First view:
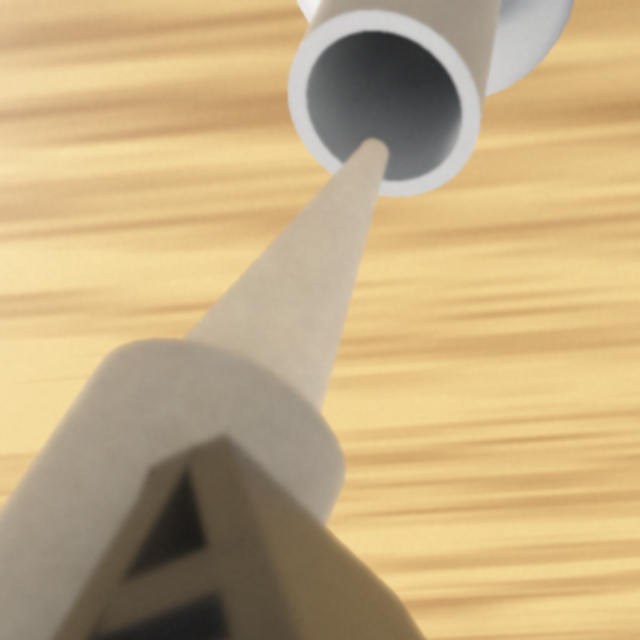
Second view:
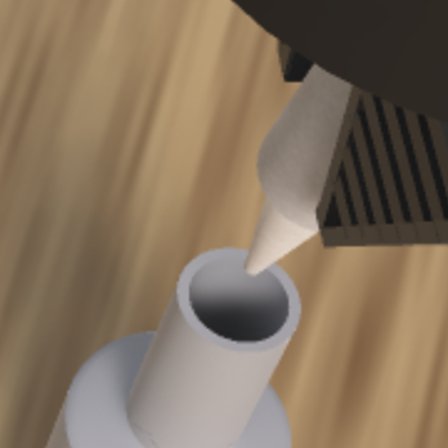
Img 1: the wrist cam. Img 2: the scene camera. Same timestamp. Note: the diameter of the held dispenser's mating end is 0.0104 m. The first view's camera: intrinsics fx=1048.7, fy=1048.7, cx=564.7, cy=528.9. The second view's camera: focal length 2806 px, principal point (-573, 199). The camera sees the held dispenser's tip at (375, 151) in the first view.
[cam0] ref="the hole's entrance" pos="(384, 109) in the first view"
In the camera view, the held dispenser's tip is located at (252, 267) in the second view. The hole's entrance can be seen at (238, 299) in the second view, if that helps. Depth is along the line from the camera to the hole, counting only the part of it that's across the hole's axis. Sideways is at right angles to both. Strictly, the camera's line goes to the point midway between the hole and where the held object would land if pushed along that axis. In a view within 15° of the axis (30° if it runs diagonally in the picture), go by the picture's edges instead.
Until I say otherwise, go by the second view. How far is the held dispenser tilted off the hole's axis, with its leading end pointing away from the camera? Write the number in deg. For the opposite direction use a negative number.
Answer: 9.6
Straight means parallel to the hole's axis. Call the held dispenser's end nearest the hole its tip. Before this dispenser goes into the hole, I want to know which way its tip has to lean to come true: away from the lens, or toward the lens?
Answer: Toward the lens
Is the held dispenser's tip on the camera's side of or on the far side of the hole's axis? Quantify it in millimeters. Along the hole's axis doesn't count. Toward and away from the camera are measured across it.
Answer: Far side, 0.3 mm
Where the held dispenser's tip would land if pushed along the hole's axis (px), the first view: (388, 107)
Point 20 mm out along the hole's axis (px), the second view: (279, 214)
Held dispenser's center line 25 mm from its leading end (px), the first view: (255, 372)
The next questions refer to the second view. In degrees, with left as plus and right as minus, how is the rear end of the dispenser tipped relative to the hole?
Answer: -4.9°
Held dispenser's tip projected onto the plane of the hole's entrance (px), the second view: (238, 297)
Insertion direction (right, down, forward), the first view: [0.03, -0.74, 0.68]
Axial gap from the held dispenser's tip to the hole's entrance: 7.2 mm
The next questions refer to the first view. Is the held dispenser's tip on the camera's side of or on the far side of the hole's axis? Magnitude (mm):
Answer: Camera's side, 0.3 mm
